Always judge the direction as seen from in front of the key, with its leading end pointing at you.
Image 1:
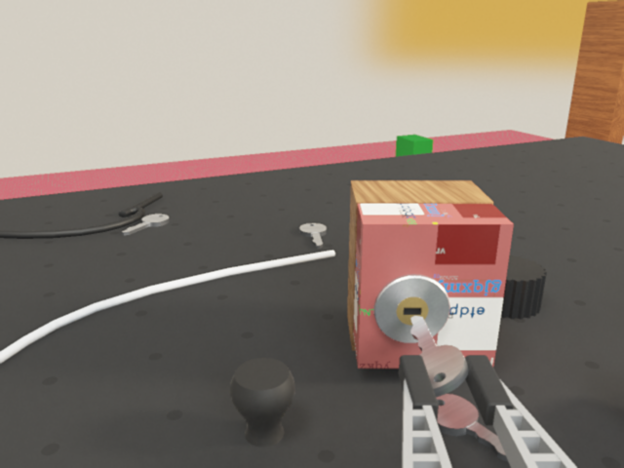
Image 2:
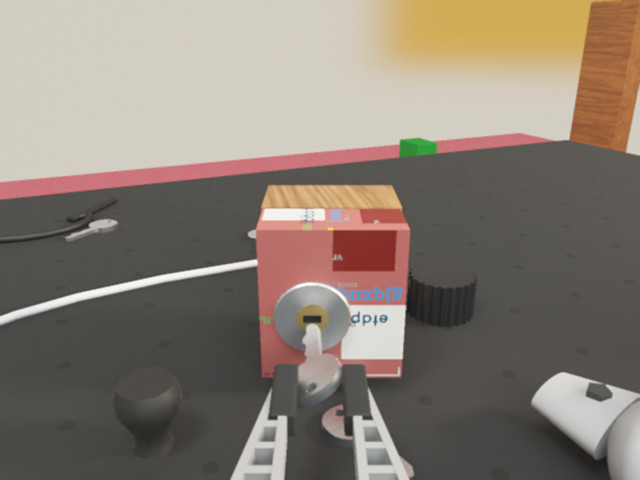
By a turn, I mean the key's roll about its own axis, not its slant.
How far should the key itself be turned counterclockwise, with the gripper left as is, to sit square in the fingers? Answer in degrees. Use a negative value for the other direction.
30
